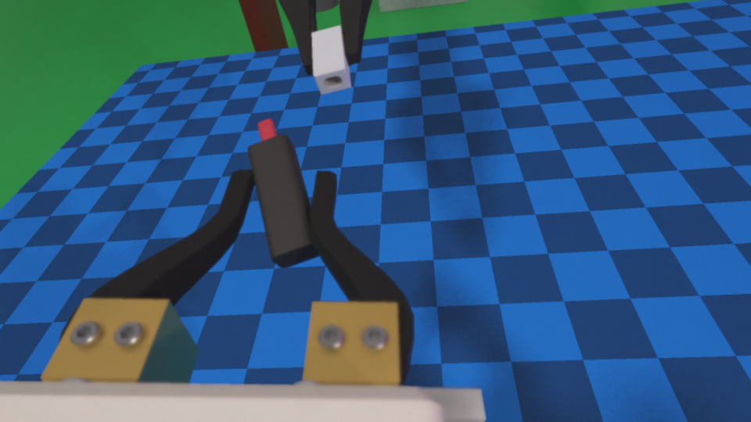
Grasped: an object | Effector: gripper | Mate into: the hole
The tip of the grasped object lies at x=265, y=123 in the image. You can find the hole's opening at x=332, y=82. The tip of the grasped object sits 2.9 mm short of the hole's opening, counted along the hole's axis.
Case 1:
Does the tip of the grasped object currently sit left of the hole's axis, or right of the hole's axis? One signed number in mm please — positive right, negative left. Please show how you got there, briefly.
Tip at x=265, y=123, hole at x=332, y=82
Gap along the axis ≈ 2.9 mm
Pushed straight in, it lands at x=265, y=117
Its miss has a component of 66.9 px left
Scale that way ≈ 3.23 px/mm
Offset = 66.9 / 3.23 = 20.7 mm
So: -20.7

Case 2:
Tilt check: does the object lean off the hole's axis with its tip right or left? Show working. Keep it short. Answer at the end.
Tip at x=265, y=123
30 mm back along its center line: x=284, y=202
If it were straight, that would be at x=260, y=194
The difference has a component of 23.3 px right
At about 3.61 px/mm, that's 23.3 / 3.61 = 6.5 mm
Its tail end leans asin(6.5 / 30) = 13° that way, so its tip points left
So: left

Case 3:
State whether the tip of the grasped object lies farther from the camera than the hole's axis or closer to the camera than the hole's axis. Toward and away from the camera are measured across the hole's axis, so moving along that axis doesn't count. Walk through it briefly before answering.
Tip at x=265, y=123, hole at x=332, y=82
Gap along the axis ≈ 2.9 mm
Pushed straight in, it lands at x=265, y=117
Its miss has a component of 37.6 px farther from the camera
Scale that way ≈ 2.58 px/mm
Offset = 37.6 / 2.58 = 14.6 mm
So: farther

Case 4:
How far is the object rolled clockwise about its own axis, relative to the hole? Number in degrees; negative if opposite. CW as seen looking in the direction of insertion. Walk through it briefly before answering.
Across its tip, its midline runs from x=258, y=125 to x=273, y=120
Matched to the hole, that would run from x=258, y=125 to x=273, y=120
So it's rolled about 0°
So: 0

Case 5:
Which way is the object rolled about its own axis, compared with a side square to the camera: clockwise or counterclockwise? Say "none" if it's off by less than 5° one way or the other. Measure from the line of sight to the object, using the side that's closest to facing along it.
counterclockwise

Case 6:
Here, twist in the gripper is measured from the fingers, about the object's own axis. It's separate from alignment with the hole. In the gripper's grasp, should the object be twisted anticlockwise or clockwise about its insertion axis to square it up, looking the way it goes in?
Clockwise

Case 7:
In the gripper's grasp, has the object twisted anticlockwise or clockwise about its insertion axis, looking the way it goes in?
Anticlockwise

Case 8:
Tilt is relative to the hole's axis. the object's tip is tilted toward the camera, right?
yes

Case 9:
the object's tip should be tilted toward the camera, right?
no
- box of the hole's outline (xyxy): [323, 76, 342, 88]
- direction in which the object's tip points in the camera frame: [-0.30, -0.85, 0.43]
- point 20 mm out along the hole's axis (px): x=336, y=125
